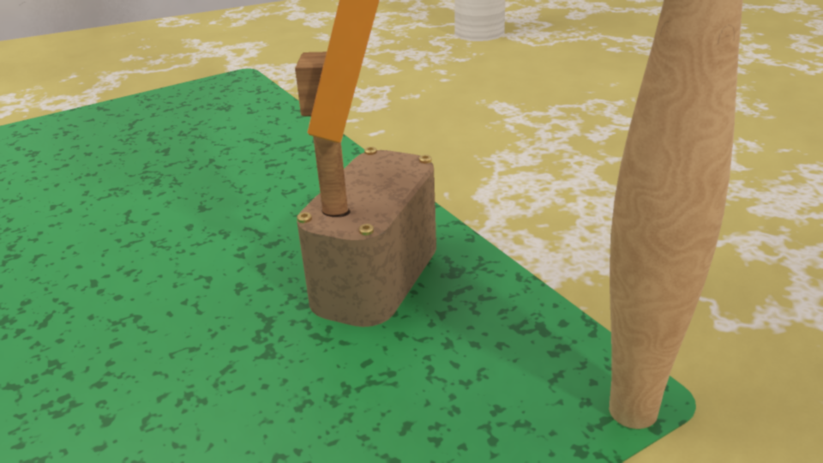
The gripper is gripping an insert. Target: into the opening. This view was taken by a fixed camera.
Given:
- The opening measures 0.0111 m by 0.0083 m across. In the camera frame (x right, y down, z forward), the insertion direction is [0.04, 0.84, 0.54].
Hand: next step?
Twist the insert 21 deg clockwise, as seen from its back end. Then slide it straight in.

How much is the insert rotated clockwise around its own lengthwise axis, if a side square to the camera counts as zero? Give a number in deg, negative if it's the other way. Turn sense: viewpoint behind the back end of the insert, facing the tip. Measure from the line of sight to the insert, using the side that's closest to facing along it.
+10
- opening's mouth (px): (336, 211)
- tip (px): (335, 210)
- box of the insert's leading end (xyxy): [322, 206, 348, 215]
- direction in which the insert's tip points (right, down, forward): [0.04, 0.84, 0.54]

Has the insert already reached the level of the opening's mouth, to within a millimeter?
yes
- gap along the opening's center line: 0 mm
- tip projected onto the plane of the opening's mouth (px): (335, 211)
